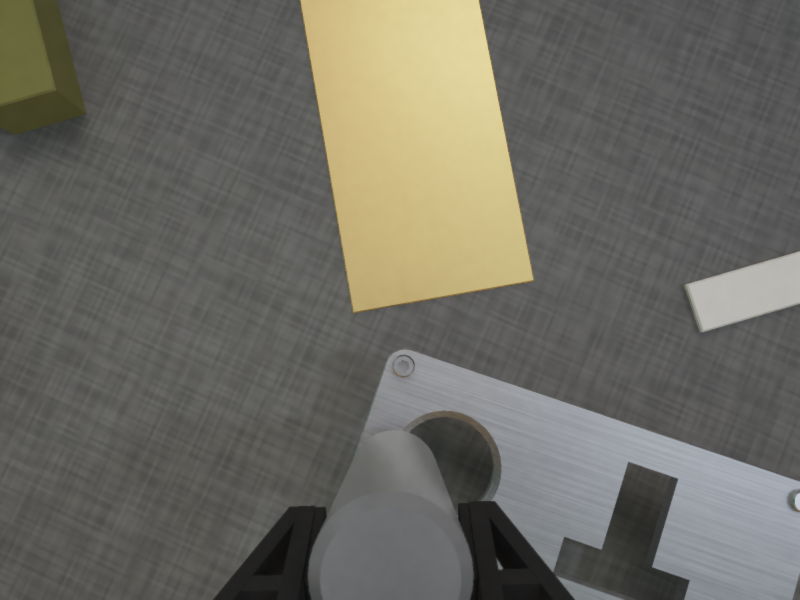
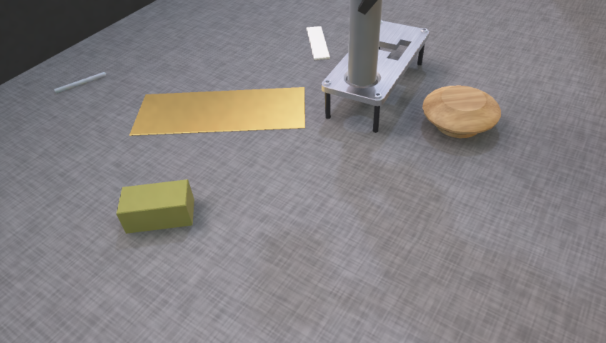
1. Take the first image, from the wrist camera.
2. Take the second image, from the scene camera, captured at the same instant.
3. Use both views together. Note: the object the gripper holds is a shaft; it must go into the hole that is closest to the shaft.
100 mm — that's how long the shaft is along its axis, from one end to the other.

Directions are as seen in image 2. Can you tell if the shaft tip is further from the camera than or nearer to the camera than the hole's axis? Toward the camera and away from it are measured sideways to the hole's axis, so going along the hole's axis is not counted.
Nearer
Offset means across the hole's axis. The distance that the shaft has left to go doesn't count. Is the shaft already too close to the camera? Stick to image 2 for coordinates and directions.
Yes
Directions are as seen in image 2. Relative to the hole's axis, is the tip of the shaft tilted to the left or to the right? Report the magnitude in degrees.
Left, 1°
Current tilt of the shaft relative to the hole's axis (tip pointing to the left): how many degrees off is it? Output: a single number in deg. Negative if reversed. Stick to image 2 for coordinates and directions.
+1
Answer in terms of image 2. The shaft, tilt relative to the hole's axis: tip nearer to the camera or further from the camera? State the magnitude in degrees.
Nearer, 1°
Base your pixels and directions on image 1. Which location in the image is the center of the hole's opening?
[445, 467]
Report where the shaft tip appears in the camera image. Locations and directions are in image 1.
[394, 473]
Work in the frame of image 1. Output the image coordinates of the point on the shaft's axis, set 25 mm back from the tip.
[393, 488]
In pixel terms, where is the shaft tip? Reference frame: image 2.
[361, 79]
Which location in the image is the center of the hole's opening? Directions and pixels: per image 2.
[362, 77]
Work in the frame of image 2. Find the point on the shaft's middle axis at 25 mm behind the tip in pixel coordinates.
[363, 53]
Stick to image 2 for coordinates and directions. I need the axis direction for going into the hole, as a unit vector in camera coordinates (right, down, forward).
[0.05, 0.71, 0.70]
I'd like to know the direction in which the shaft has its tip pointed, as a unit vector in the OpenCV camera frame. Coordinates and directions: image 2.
[0.04, 0.73, 0.68]
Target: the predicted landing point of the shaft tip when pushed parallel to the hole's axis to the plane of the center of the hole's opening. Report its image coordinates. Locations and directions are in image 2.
[361, 86]
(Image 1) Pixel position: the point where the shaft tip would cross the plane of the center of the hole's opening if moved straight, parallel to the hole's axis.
[395, 469]
